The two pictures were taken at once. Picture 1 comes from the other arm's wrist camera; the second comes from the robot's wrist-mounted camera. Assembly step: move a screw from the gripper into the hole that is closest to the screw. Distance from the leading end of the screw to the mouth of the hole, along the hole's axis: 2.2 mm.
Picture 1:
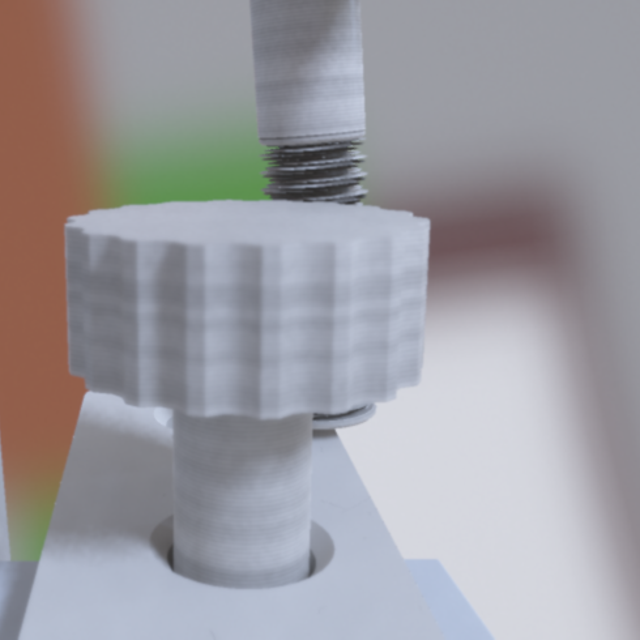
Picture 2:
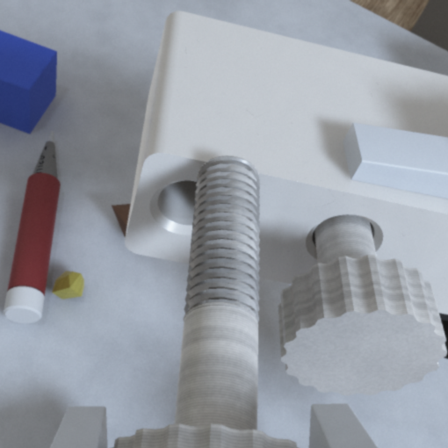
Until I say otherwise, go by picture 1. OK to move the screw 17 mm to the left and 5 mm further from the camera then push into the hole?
Not yet. Tilt the screw's back end 4 degrees to the right, pivoting on its tip. Then make that move, and guide it straight in.
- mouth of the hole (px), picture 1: [218, 413]
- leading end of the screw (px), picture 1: [325, 413]
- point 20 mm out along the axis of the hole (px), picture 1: [218, 293]
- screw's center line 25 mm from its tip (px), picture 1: [317, 254]
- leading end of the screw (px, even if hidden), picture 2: [228, 176]
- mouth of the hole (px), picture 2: [188, 208]
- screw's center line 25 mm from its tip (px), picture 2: [224, 256]
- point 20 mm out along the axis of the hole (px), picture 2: [184, 265]
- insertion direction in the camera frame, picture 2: [0.07, -0.74, 0.67]
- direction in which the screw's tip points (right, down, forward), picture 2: [0.09, -0.78, 0.62]
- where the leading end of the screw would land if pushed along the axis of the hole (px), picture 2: [228, 170]
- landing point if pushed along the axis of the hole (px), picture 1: [325, 426]

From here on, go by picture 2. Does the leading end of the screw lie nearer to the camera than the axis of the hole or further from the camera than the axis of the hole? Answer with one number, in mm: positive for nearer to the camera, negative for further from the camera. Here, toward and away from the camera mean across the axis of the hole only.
14

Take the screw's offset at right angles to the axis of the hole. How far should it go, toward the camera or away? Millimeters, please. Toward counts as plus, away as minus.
-14 mm
